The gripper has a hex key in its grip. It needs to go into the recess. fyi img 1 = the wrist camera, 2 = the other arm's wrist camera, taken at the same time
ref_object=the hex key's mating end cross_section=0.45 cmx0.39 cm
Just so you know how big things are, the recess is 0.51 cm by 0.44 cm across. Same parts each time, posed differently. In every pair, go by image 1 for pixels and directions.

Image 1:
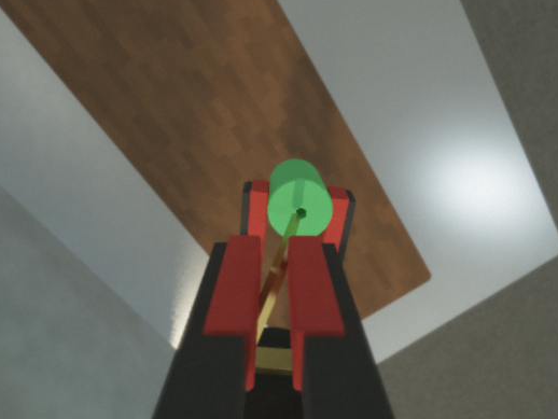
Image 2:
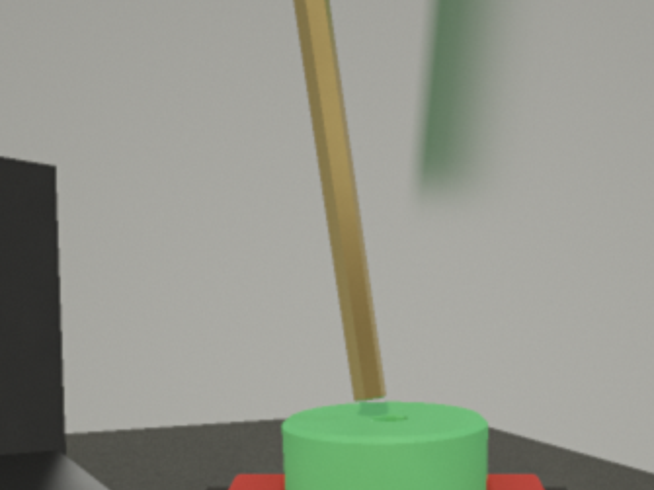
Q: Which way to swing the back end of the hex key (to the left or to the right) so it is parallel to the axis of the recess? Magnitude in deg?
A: right, 5°

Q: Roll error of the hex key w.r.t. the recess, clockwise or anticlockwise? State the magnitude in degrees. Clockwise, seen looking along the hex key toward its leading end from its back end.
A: clockwise, 20°

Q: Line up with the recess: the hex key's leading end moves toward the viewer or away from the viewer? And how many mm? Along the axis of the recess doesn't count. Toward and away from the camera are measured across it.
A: toward, 0.4 mm

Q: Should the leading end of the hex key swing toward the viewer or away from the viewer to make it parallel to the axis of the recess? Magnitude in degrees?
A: toward, 8°

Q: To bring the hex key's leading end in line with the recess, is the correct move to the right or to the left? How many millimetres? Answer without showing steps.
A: right, 2.6 mm

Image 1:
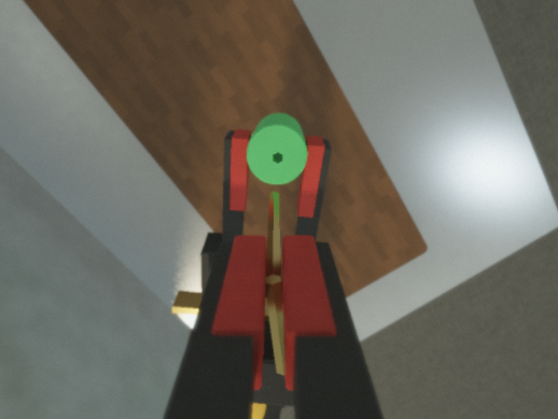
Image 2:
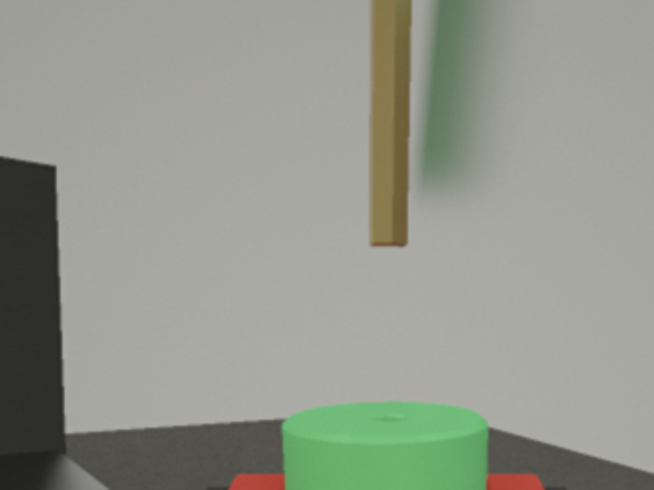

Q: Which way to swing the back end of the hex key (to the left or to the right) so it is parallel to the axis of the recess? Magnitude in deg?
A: left, 1°

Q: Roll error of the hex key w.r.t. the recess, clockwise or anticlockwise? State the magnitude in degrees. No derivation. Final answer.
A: anticlockwise, 6°

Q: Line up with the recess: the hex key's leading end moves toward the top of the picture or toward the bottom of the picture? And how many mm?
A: up, 11.5 mm

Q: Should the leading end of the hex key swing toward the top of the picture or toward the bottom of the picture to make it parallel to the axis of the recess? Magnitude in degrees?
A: 0°

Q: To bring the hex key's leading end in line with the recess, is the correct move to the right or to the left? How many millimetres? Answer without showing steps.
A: right, 0.9 mm

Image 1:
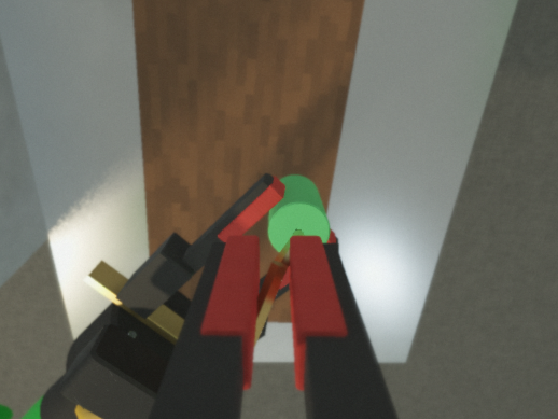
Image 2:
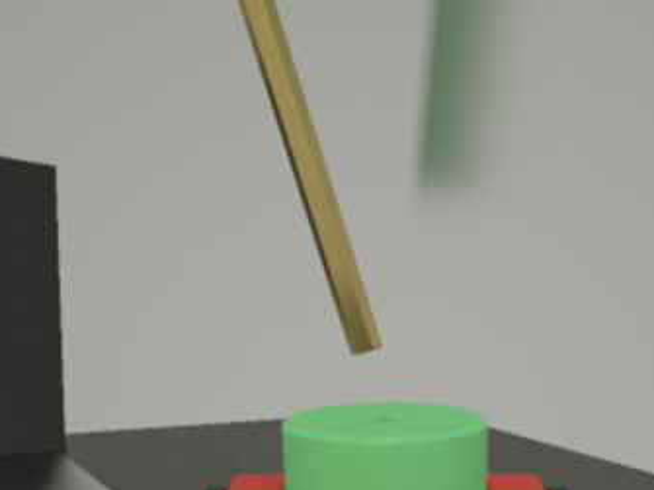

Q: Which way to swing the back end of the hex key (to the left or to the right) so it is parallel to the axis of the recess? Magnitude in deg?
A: right, 5°

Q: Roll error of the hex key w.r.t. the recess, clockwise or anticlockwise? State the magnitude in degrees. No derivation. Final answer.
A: anticlockwise, 19°

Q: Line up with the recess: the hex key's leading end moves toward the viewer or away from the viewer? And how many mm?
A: away, 3.6 mm

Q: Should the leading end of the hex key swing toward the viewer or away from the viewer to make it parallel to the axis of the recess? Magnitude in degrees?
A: toward, 17°

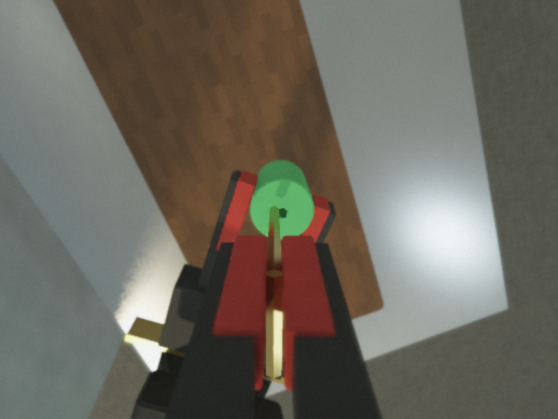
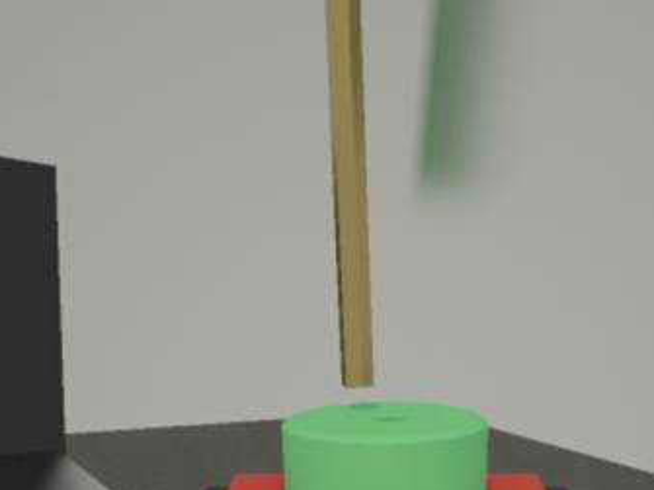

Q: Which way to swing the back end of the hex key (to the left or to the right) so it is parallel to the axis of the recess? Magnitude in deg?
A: 0°

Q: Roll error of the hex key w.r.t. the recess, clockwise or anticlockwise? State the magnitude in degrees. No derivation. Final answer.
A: anticlockwise, 14°

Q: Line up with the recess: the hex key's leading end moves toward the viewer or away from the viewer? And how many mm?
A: away, 2.6 mm

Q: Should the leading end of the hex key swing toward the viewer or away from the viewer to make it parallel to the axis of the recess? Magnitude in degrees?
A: toward, 3°

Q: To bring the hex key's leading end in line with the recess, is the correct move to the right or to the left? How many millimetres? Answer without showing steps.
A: right, 3.4 mm
